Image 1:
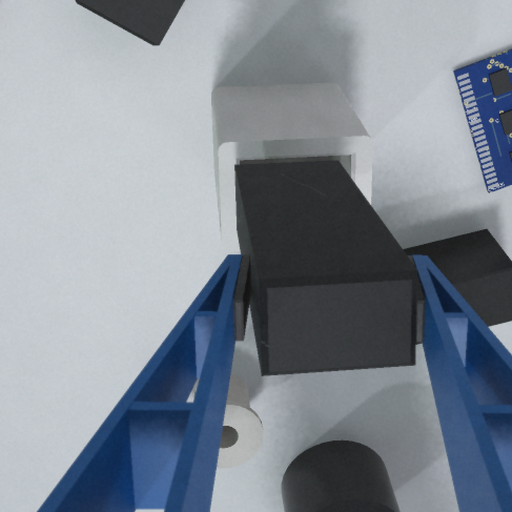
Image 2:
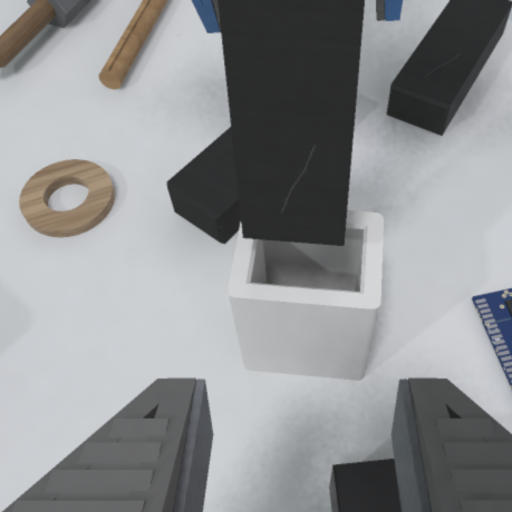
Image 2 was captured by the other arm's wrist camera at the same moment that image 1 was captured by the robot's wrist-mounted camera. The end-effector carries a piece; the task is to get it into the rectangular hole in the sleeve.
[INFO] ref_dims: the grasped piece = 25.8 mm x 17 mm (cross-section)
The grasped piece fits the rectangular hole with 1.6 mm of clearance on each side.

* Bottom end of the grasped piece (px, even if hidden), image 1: [286, 194]
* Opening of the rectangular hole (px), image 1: [296, 195]
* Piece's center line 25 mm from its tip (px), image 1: [299, 224]
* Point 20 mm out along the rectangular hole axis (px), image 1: [307, 228]
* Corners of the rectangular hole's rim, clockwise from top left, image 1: [239, 161], [352, 156], [350, 226], [242, 233]
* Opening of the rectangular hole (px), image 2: [308, 253]
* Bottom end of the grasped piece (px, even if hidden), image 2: [296, 221]
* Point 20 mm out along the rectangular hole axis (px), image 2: [309, 207]
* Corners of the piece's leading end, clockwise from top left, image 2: [257, 199], [342, 205], [339, 245], [248, 238]
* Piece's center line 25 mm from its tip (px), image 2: [296, 146]
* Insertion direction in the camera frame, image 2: [0.00, 0.53, 0.85]
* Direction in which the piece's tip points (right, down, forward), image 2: [0.00, 0.64, 0.77]
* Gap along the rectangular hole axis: 8.4 mm
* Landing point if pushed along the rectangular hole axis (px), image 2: [297, 239]
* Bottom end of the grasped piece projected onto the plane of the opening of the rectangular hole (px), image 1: [283, 181]

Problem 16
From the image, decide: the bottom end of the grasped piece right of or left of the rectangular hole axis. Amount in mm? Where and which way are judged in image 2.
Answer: 3.1 mm left

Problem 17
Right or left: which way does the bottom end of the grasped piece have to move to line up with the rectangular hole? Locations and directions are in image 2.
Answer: Right

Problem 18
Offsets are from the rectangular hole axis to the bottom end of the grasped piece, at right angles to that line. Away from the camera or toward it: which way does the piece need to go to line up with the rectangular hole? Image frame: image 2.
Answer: toward

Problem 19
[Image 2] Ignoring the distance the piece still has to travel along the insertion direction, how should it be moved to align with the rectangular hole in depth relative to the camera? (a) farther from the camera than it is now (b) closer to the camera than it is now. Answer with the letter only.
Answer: b

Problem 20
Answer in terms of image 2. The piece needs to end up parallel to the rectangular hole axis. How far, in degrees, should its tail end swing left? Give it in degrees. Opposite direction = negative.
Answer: 0

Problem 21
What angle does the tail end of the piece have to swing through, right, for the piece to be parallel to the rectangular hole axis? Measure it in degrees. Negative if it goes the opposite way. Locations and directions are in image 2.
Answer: 0

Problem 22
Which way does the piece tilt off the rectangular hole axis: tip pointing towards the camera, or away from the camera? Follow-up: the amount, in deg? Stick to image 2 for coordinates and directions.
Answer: 8° towards

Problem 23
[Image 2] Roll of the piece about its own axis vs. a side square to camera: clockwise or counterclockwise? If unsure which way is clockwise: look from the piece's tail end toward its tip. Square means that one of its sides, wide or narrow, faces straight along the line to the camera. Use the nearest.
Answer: Clockwise

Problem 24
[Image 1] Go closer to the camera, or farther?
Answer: Farther.
